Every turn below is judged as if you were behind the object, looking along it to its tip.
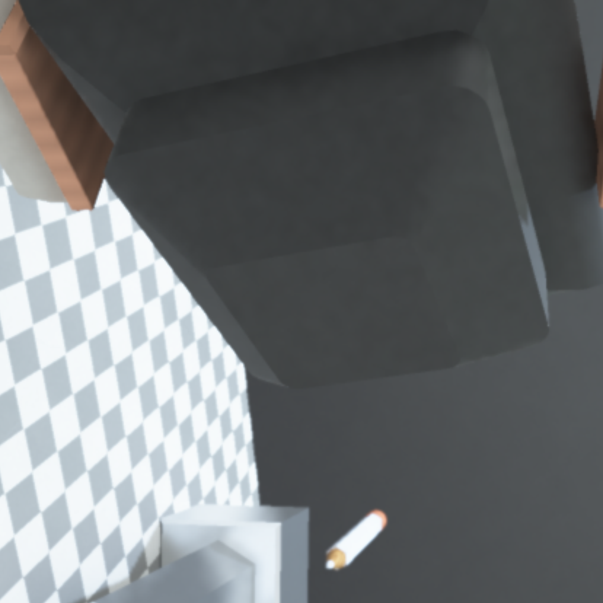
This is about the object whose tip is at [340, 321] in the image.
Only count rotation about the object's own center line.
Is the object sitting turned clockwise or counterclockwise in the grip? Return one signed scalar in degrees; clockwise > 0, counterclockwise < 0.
13
